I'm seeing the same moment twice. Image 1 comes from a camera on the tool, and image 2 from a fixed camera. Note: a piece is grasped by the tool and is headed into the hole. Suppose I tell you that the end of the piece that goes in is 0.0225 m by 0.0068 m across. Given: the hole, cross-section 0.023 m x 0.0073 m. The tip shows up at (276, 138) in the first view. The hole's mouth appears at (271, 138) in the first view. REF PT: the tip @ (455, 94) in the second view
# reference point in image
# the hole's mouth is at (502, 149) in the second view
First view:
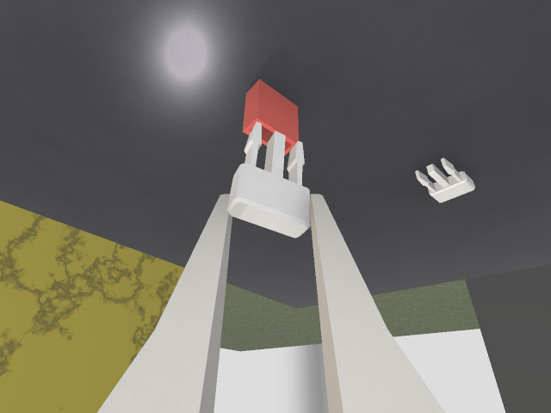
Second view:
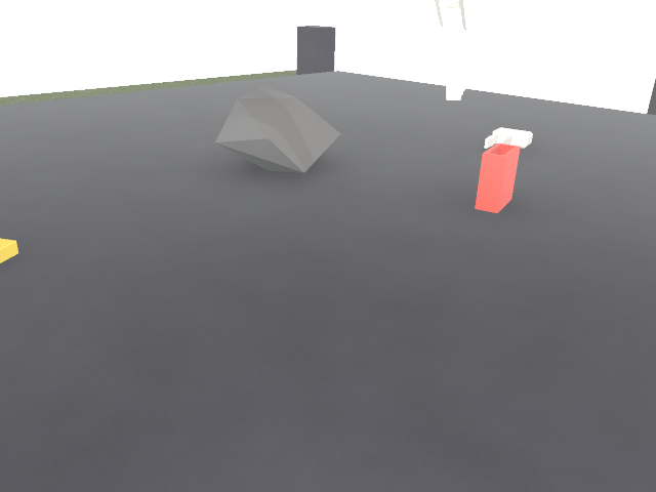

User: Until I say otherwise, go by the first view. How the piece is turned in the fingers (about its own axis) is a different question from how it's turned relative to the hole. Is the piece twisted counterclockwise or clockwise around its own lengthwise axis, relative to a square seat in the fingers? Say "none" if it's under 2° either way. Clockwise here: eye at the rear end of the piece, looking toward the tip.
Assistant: clockwise
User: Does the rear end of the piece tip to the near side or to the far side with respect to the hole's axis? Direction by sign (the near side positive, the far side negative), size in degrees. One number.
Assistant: 7
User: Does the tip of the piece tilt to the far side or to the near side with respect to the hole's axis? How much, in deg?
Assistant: far side, 7°
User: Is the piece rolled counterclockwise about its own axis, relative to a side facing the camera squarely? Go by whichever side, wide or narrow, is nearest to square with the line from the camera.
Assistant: no
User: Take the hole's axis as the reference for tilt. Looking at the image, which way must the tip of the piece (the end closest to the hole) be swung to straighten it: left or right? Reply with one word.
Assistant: left
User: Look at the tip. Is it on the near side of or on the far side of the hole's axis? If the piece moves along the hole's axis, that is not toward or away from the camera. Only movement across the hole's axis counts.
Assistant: near side
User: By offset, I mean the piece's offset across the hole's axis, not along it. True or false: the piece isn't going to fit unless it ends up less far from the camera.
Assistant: False
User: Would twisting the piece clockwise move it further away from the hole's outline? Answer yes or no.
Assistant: No
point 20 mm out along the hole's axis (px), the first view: (270, 169)
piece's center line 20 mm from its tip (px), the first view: (273, 174)
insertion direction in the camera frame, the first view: [0.02, -0.85, 0.52]
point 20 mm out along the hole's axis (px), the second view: (508, 109)
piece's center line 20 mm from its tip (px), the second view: (456, 52)
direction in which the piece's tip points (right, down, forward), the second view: [0.08, 0.89, 0.45]
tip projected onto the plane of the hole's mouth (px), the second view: (449, 148)
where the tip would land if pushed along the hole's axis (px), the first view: (277, 94)
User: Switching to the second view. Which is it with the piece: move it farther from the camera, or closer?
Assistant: Move it farther from the camera, 9 mm.
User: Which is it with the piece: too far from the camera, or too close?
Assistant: Too close to the camera, 9 mm.
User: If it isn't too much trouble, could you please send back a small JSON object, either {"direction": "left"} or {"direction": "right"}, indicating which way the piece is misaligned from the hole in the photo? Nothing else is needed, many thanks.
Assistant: {"direction": "left"}
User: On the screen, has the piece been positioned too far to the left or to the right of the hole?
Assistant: It has been positioned too far to the left.
